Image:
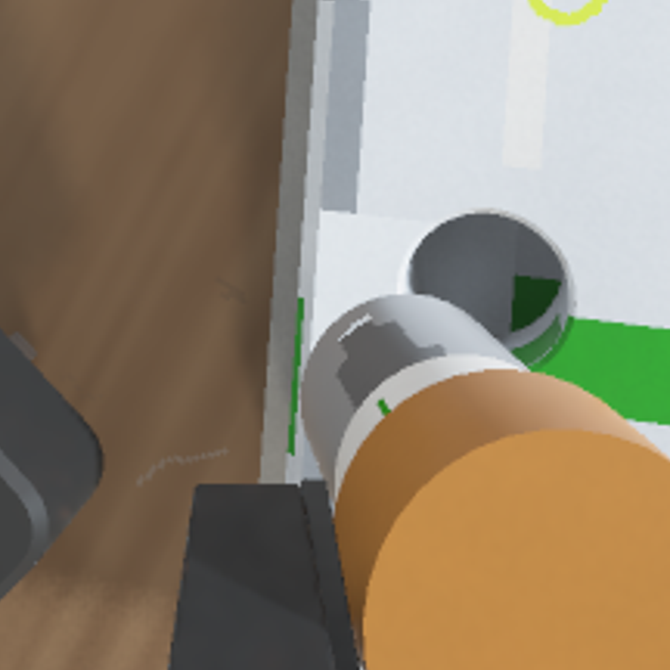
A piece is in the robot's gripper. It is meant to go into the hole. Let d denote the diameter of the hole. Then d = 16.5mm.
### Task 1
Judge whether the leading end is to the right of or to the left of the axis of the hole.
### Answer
left

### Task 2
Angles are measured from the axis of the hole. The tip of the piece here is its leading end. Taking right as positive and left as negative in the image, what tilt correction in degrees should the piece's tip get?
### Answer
14°

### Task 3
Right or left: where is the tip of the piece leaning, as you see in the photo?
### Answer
left
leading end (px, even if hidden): (403, 397)
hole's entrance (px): (485, 295)
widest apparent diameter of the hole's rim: 169 px
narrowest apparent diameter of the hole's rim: 158 px

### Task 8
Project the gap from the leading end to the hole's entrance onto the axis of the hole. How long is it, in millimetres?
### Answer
Unclear when looking along the axis: probably 37 to 54 mm. A side view would help.
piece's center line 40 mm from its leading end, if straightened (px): (347, 615)
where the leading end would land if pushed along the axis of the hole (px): (431, 287)
